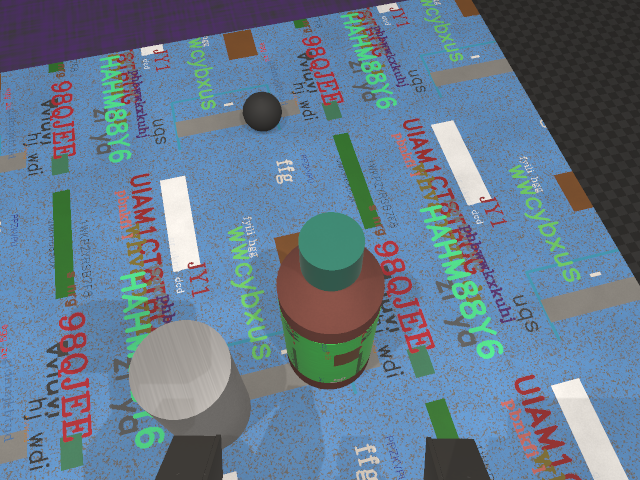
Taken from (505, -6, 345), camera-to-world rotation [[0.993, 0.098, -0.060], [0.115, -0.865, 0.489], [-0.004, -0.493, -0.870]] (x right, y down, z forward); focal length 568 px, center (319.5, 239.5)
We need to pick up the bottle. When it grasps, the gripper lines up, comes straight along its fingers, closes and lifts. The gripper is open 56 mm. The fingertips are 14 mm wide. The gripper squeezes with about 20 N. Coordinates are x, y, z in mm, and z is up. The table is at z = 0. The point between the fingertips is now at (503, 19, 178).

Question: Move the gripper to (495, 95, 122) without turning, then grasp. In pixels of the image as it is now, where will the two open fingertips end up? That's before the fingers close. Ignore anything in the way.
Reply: (259, 289) and (390, 290)

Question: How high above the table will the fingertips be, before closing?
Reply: 122 mm

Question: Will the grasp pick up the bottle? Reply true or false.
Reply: false
